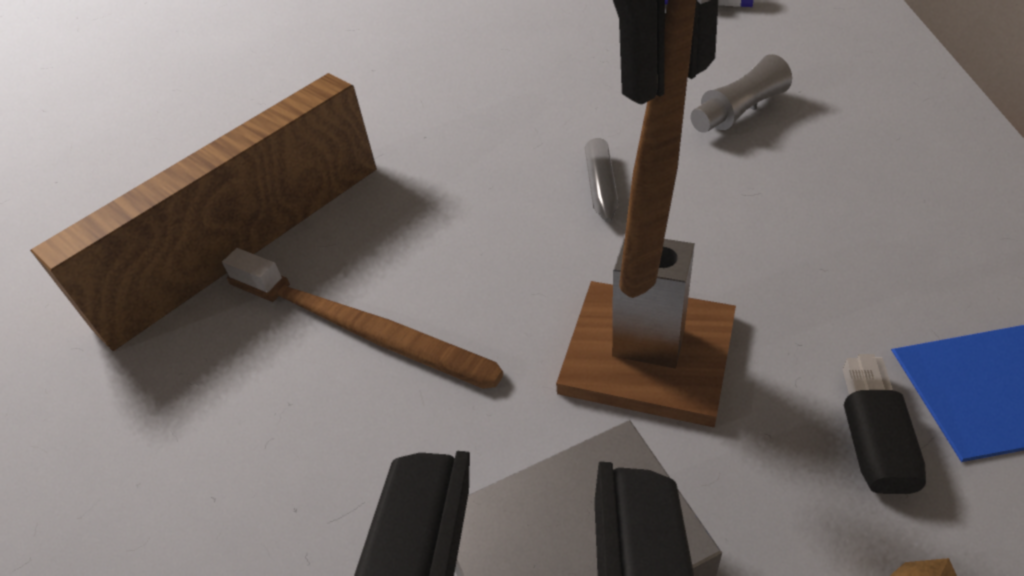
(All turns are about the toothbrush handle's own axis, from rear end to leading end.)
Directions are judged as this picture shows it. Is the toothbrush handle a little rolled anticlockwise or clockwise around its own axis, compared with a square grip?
clockwise

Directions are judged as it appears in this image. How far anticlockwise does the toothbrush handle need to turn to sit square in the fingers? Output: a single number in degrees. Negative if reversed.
11.6

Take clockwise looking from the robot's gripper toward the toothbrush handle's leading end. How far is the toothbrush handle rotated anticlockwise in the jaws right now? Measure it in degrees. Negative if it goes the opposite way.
-11.6
